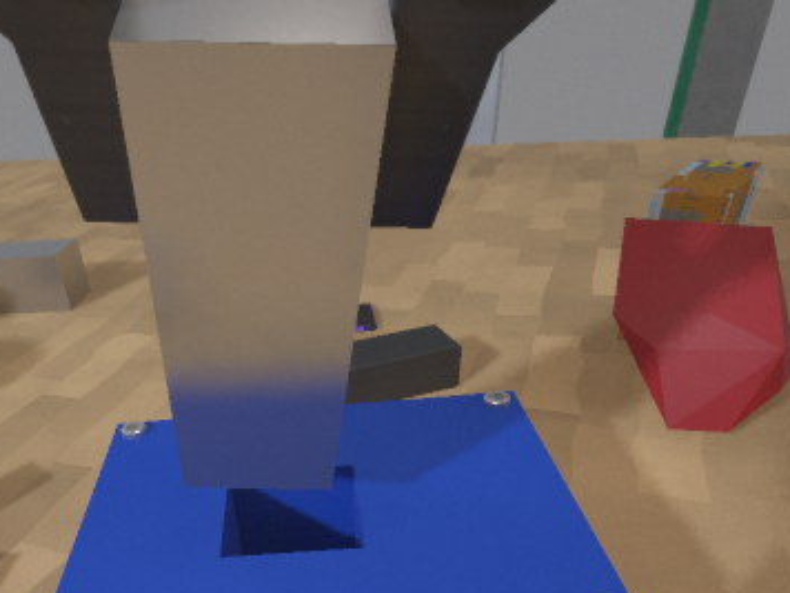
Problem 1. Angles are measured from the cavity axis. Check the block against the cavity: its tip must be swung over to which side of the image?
Right
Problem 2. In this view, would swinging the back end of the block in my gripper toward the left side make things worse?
No
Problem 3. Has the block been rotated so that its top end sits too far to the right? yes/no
yes
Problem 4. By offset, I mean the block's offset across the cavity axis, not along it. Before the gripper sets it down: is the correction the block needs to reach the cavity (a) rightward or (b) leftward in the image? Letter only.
a
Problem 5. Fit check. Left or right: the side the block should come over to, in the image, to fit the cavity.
Right
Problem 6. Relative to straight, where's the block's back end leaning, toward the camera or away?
It's leaning toward the camera.
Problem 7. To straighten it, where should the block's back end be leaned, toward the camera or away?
It should be leaned away from the camera.
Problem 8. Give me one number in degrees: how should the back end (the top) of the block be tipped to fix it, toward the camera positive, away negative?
-18°
